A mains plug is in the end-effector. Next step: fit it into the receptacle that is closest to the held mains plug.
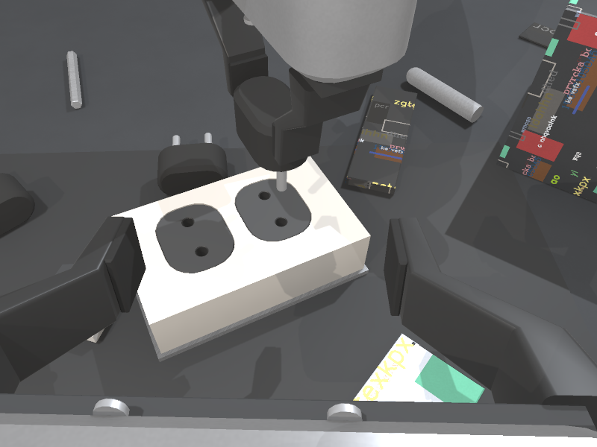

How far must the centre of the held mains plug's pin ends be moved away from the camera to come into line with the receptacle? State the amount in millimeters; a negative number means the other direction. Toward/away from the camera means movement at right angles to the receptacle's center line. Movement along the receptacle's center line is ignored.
0
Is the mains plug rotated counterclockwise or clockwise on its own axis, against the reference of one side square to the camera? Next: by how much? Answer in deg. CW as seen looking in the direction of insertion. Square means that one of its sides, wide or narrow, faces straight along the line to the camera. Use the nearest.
Counterclockwise, 24°
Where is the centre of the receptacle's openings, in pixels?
(272, 208)
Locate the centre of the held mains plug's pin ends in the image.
(272, 174)
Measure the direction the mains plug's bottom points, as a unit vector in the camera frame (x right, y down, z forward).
[-0.01, 0.64, 0.77]
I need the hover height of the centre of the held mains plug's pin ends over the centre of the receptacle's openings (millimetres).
23 mm
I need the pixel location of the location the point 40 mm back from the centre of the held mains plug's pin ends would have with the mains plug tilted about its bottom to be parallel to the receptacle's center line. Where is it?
(271, 102)
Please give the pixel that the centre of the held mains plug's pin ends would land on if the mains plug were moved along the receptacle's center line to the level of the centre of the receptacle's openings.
(273, 208)
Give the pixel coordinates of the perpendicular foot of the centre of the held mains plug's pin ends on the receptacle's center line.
(271, 174)
